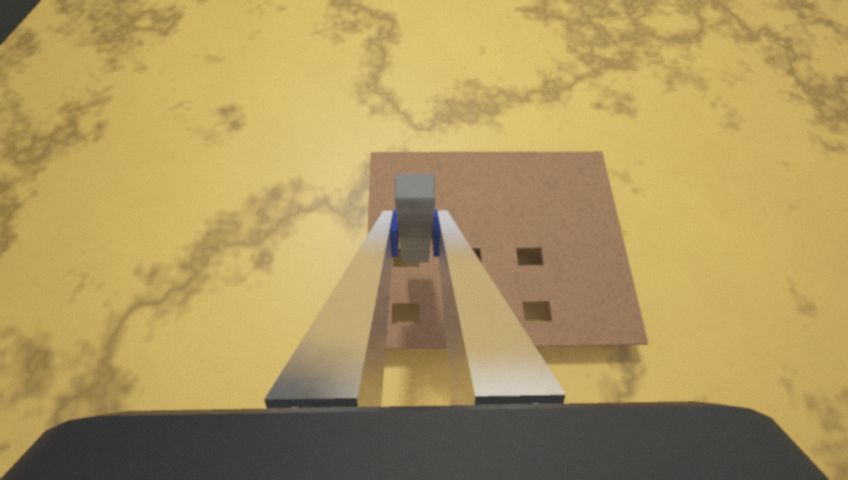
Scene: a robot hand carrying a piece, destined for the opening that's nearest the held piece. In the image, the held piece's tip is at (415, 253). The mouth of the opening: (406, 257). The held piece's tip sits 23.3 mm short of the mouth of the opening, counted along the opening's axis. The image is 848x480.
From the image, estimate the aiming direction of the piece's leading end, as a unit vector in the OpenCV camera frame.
[-0.02, 0.34, 0.94]
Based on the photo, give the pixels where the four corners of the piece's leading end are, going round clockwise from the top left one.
(403, 245), (427, 245), (427, 261), (403, 261)
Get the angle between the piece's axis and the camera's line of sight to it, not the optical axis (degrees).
17.4 degrees
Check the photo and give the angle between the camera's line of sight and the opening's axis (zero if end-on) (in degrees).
19.7 degrees
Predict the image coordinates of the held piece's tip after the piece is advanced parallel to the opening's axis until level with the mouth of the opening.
(415, 267)
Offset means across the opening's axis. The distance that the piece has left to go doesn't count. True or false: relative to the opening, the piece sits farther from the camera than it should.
False
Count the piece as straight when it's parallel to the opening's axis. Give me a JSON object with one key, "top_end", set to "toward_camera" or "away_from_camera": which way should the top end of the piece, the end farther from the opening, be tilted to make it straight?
{"top_end": "away_from_camera"}
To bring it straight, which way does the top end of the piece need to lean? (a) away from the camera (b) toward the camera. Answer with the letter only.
a
